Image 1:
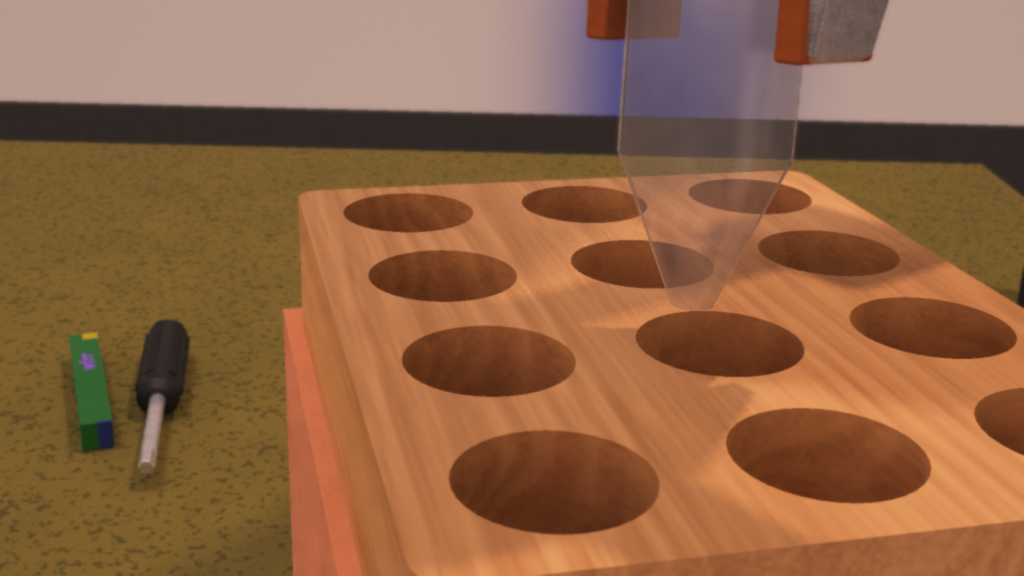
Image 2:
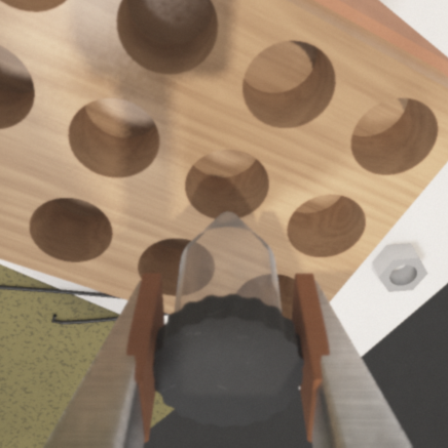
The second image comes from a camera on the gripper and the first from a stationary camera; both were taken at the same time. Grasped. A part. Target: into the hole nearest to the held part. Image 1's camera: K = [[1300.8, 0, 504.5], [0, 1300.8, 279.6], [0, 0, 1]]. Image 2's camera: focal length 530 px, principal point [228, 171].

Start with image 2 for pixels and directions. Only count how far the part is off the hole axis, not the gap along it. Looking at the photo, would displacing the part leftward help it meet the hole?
No
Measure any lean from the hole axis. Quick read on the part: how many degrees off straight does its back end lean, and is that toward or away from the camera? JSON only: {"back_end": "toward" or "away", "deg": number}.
{"back_end": "toward", "deg": 5}
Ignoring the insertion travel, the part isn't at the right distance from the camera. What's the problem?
It's too far from the camera.
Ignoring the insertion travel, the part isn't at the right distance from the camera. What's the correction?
Bring it closer to the camera.
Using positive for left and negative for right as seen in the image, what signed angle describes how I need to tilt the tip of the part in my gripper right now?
3°
